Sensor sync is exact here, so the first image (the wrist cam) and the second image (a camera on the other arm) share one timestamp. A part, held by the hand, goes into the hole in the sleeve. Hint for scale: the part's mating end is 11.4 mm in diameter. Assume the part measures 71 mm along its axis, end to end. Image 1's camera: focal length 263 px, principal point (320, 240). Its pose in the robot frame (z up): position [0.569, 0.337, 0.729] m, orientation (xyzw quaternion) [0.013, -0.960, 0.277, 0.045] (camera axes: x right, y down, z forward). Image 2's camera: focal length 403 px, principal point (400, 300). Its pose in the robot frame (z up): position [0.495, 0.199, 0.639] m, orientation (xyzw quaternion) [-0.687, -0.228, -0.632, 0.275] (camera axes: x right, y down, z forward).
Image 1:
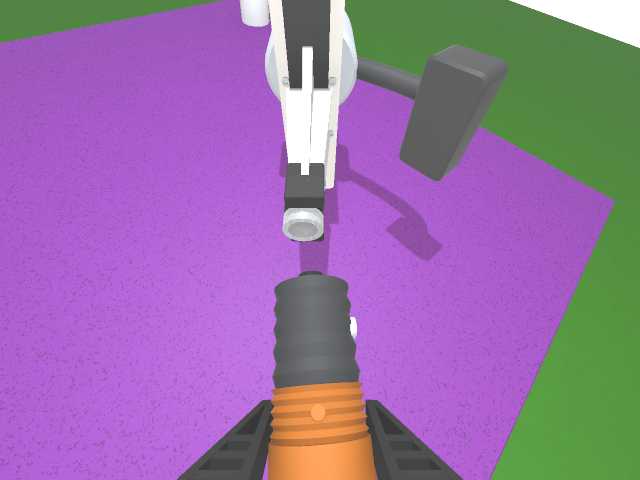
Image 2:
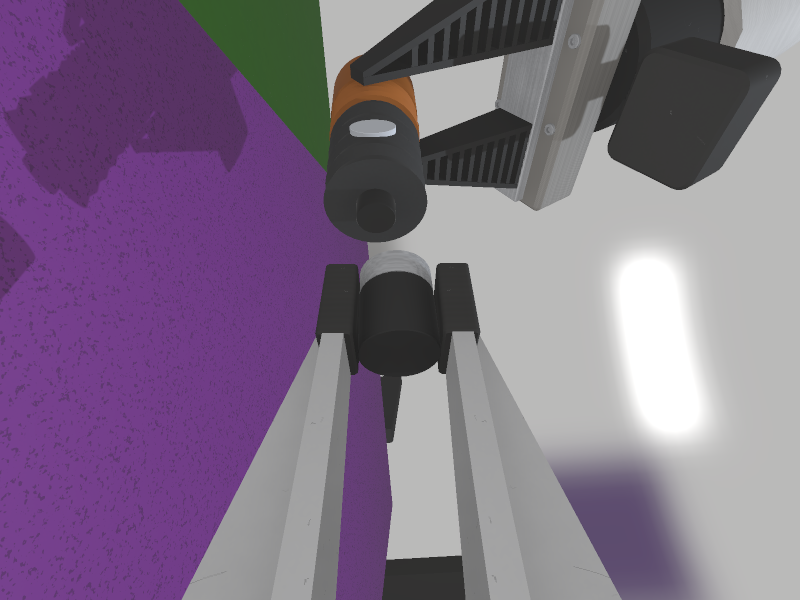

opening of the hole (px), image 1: (303, 230)
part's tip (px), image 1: (310, 276)
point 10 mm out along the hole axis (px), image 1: (302, 250)
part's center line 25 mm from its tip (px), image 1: (314, 339)
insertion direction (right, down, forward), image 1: [0.00, -0.85, 0.52]
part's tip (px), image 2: (376, 218)
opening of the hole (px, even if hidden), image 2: (395, 276)
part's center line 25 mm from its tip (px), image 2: (375, 166)
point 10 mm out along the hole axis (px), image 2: (394, 251)
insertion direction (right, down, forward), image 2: [0.05, 0.74, -0.67]
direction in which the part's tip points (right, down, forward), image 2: [0.05, 0.79, -0.61]
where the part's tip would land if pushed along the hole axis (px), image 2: (376, 267)
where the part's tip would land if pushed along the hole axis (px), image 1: (311, 236)
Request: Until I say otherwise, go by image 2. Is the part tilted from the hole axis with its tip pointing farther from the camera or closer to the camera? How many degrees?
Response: 4 degrees farther
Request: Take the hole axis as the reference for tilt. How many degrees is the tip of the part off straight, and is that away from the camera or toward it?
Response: 4°, away from the camera
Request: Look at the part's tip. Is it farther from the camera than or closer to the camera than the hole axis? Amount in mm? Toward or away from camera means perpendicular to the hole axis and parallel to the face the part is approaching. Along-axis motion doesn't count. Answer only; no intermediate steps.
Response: 3.6 mm closer
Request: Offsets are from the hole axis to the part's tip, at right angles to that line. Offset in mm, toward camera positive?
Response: 3.6 mm
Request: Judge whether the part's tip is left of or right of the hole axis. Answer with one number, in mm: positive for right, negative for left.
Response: -4.7
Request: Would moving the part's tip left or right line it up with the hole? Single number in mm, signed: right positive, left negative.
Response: 4.7
